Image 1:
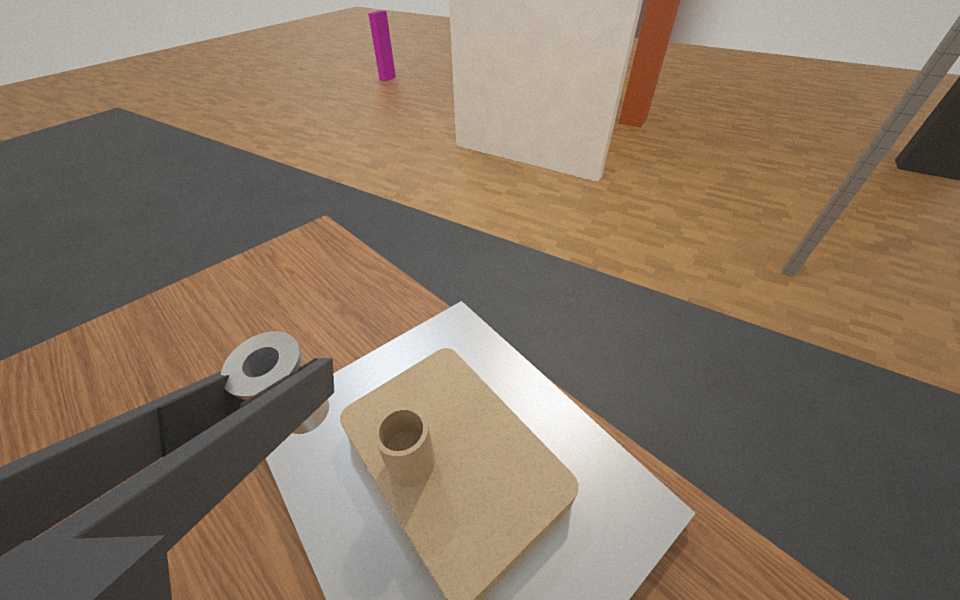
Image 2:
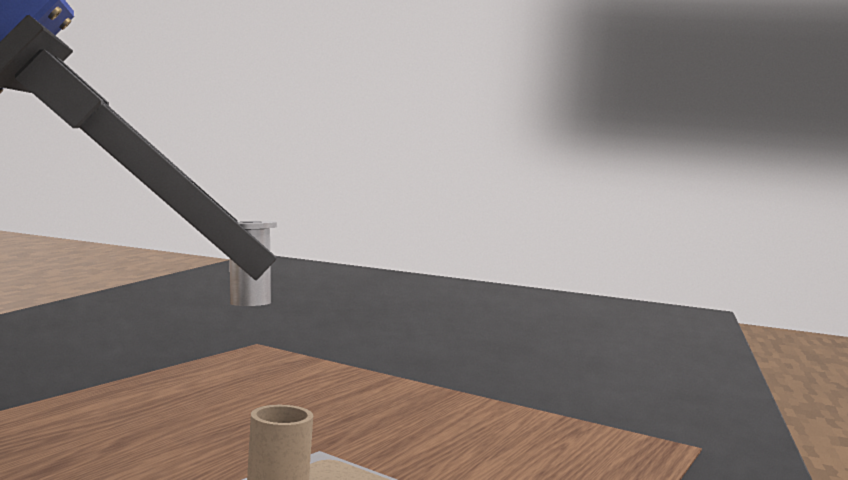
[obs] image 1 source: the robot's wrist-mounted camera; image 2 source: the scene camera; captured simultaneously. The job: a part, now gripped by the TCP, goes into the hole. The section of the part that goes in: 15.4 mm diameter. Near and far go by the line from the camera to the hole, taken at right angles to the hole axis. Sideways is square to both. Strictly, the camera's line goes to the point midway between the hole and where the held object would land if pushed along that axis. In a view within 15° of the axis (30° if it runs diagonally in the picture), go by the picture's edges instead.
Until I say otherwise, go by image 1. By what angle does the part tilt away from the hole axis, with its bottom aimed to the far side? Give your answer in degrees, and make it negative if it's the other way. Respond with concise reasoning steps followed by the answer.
If it were straight, the part would be seen about 37° from end-on
It's seen about 37° from end-on
Its top leans 37 - 37 = 0°
Final answer: 0

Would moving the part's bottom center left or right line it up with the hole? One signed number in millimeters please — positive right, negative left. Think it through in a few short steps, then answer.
Bottom at x=306, y=411, hole at x=401, y=429
Gap along the axis ≈ 36.1 mm
Pushed straight in, it lands at x=335, y=457
Its miss has a component of 71.7 px left
Scale that way ≈ 2.64 px/mm
Offset = 71.7 / 2.64 = 27.2 mm
Final answer: 27.2

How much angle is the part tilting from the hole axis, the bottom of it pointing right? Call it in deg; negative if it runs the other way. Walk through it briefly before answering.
Bottom at x=306, y=411
30 mm back along its center line: x=262, y=364
If it were straight, that would be at x=272, y=358
The difference has a component of 10.7 px left
At about 4.07 px/mm, that's 10.7 / 4.07 = 2.6 mm
Its top leans asin(2.6 / 30) = 5° that way, so its bottom points right
Final answer: 5
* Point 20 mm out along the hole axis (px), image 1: x=393, y=405
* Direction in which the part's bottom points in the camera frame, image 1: [0.07, 0.66, 0.75]
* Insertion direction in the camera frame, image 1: [0.01, 0.71, 0.71]
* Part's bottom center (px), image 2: x=250, y=303
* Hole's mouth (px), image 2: x=282, y=414
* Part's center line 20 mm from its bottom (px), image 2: x=250, y=251
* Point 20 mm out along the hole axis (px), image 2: x=285, y=361
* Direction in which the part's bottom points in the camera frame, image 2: [0.00, 1.00, 0.07]
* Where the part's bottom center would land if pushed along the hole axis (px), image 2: x=245, y=393
